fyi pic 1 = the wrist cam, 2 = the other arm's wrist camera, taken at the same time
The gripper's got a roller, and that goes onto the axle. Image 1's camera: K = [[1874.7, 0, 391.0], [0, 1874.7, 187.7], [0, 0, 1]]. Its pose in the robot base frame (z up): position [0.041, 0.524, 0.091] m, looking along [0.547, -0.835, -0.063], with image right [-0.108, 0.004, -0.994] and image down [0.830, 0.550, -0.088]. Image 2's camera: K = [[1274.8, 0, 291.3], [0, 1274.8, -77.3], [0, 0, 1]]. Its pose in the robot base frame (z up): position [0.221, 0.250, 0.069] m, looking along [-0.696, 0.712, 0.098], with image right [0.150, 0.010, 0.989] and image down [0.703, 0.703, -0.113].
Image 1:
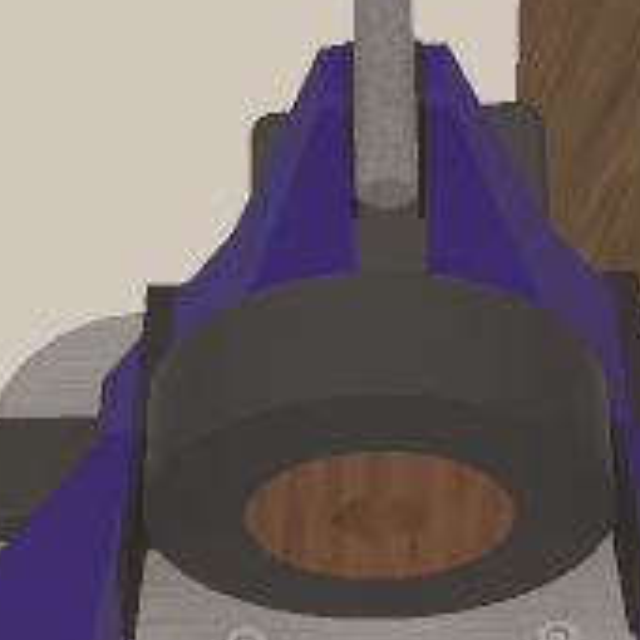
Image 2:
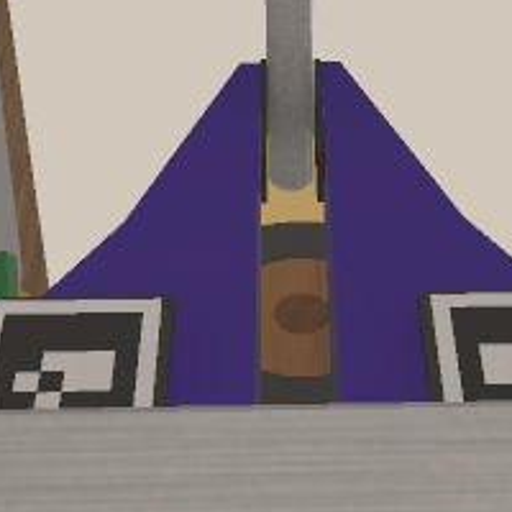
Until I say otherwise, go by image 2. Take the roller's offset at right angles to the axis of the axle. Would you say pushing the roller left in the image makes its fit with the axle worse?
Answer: No
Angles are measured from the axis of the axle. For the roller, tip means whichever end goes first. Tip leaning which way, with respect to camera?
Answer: Toward the camera.
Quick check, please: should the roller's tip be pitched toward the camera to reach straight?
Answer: No
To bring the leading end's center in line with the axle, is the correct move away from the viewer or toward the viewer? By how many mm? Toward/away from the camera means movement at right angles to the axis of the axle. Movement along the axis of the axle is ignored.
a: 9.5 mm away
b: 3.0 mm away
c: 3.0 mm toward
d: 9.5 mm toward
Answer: b
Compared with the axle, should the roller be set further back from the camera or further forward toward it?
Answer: Further back
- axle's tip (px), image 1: [386, 193]
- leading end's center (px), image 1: [378, 395]
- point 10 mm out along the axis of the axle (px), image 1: [389, 289]
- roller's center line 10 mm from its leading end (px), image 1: [379, 501]
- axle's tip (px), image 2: [291, 180]
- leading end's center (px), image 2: [301, 313]
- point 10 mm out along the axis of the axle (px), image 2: [292, 244]
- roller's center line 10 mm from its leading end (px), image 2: [302, 370]
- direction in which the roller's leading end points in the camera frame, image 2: [-0.01, -0.90, -0.44]
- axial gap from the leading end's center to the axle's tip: 18.6 mm
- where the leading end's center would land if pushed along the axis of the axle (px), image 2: [301, 194]
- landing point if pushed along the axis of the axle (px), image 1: [374, 213]
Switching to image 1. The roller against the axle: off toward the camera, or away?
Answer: away
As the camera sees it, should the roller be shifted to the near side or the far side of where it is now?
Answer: the near side
